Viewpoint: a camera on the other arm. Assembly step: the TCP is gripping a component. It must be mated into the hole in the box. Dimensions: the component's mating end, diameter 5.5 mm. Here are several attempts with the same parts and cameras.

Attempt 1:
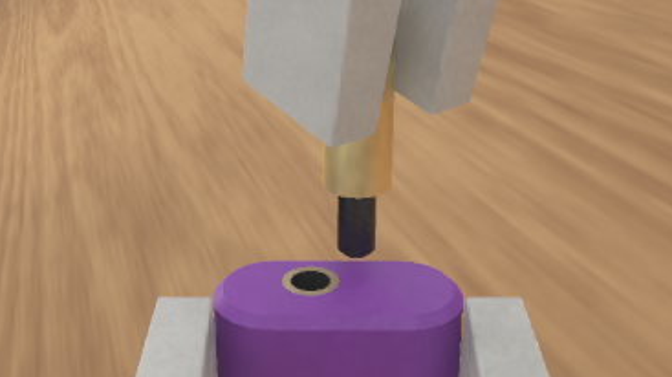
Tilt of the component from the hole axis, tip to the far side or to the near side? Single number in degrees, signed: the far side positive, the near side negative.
0.0

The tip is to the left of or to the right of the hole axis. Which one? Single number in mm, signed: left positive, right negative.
-6.5

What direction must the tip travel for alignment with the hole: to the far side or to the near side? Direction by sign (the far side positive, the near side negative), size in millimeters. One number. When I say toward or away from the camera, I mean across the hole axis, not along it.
-5.6

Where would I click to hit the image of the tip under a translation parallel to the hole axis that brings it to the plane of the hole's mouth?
(356, 261)

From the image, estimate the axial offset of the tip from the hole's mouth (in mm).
1.6 mm

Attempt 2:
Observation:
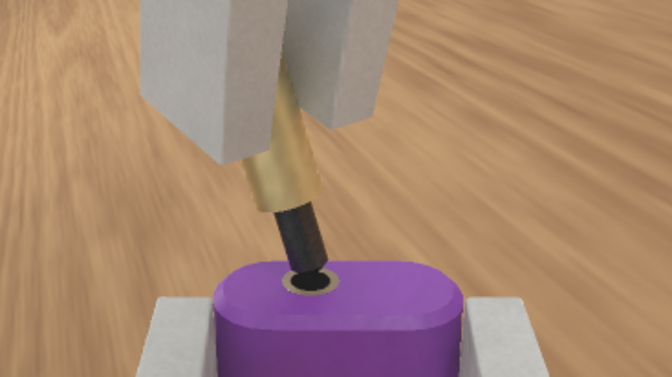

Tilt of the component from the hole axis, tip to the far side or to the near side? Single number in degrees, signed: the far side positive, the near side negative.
-6.3

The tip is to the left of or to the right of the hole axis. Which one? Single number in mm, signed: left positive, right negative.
-0.1

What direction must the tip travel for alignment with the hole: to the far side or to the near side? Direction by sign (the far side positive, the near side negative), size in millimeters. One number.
-0.1

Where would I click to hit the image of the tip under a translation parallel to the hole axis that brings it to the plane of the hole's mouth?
(311, 280)

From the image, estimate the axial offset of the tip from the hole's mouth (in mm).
2.0 mm

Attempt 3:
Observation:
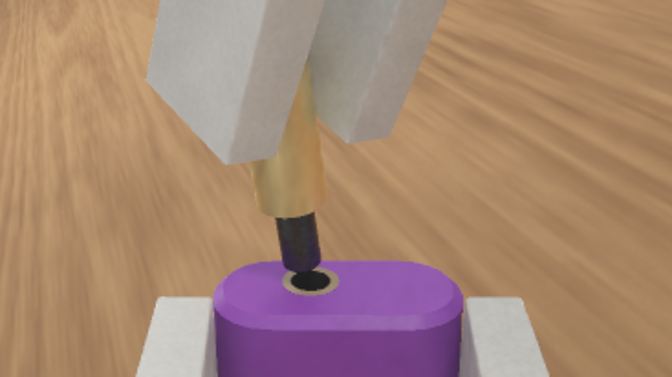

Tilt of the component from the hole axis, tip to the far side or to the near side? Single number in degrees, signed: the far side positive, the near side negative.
+5.2

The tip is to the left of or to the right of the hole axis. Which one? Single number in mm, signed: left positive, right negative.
+1.1

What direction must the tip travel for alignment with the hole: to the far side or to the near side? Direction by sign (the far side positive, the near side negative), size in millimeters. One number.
+0.3

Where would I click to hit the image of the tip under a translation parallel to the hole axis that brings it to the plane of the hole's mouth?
(303, 282)

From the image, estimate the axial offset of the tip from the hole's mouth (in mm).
2.7 mm

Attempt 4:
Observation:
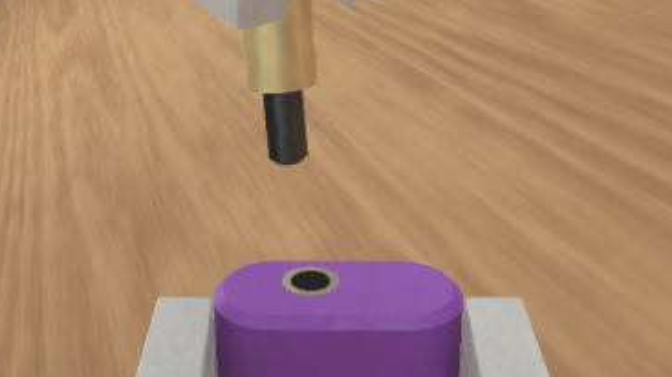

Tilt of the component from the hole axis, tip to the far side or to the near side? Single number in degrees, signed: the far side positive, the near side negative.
-5.1

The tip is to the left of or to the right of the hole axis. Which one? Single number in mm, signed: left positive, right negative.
+2.8

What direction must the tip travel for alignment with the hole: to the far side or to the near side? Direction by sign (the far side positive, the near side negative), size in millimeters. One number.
-3.8

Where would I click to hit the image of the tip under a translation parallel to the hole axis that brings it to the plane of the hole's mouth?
(290, 267)

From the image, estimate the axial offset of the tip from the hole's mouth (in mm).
16.9 mm

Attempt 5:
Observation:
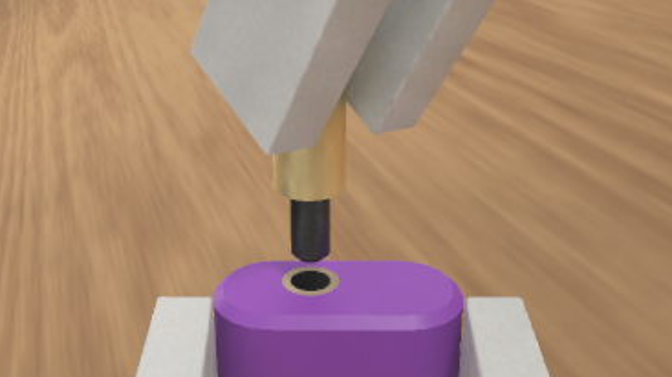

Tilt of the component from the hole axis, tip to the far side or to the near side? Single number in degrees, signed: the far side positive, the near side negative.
+0.7

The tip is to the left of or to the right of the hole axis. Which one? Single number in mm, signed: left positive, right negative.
0.0

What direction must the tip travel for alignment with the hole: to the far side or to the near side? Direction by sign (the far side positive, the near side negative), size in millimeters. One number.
0.0

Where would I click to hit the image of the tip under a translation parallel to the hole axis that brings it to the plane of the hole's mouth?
(310, 280)

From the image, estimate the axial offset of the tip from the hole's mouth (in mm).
4.0 mm

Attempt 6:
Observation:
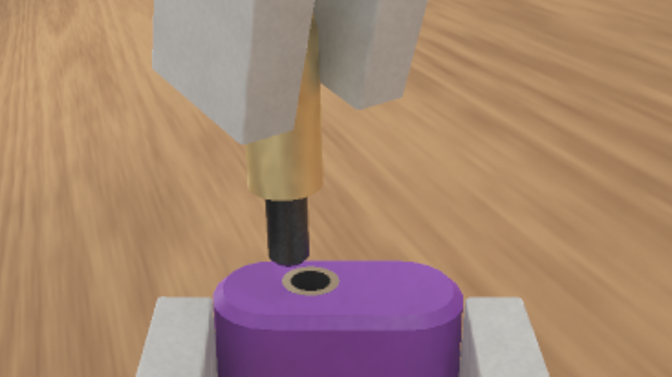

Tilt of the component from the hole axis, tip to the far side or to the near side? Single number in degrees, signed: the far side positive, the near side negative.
-0.3

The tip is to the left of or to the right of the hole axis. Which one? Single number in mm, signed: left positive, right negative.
+2.9

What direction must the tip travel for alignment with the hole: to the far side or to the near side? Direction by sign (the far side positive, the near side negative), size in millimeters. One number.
+7.5

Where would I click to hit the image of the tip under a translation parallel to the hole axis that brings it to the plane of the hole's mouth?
(290, 309)

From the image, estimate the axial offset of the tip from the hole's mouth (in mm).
7.6 mm

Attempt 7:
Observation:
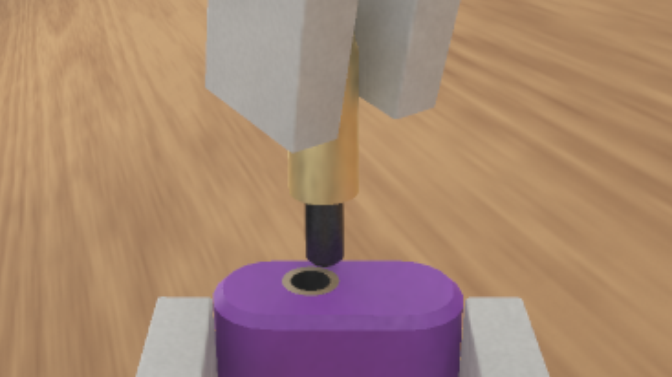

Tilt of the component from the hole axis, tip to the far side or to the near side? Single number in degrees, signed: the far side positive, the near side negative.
-1.4

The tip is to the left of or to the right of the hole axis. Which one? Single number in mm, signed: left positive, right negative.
-2.1

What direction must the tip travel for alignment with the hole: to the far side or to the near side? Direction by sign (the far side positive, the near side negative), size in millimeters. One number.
-3.3

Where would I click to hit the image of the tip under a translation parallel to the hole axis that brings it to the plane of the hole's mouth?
(325, 269)

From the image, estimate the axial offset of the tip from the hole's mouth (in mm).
1.5 mm

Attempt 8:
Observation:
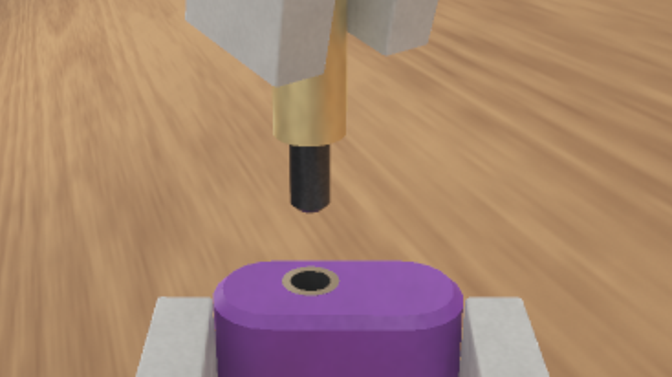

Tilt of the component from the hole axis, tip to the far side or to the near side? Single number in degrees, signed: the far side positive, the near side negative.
0.0

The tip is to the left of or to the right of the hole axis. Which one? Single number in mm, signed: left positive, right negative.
0.0

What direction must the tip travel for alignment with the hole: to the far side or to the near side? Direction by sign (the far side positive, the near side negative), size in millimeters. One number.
0.0

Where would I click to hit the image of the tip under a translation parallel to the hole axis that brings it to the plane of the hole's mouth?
(310, 280)

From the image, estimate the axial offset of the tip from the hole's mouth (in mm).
11.7 mm
